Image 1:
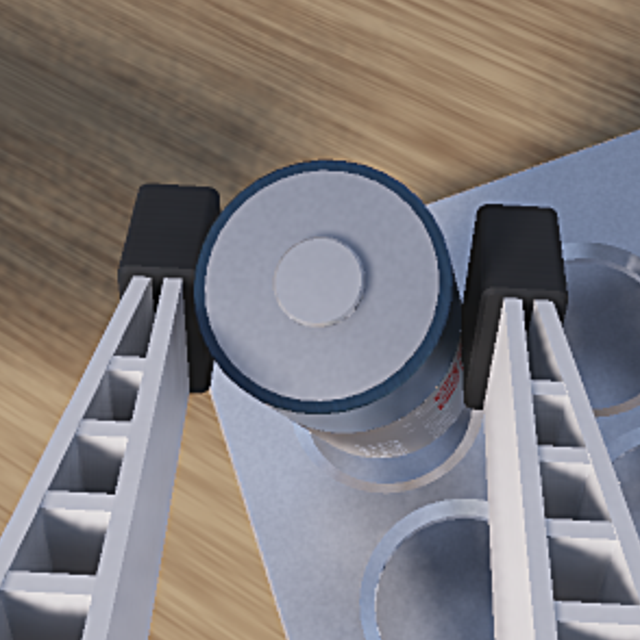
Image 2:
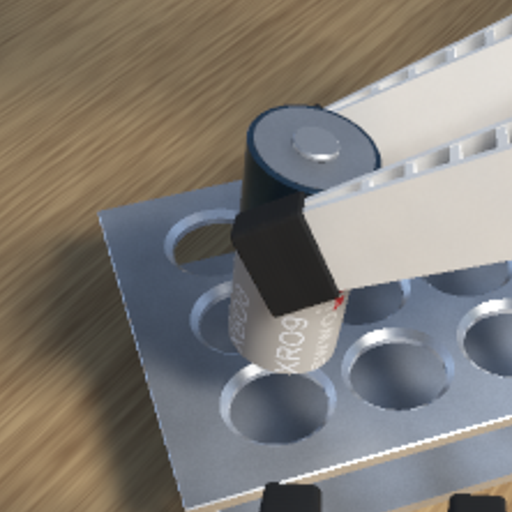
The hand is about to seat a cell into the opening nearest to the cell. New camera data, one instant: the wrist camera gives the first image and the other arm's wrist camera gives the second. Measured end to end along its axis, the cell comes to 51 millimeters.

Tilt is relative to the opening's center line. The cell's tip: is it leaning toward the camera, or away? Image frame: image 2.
away

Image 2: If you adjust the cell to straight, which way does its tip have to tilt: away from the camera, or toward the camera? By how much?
Toward the camera, 4 degrees

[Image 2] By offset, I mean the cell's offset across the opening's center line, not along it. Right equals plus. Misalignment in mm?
3.8 mm

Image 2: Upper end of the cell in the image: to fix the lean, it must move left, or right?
left
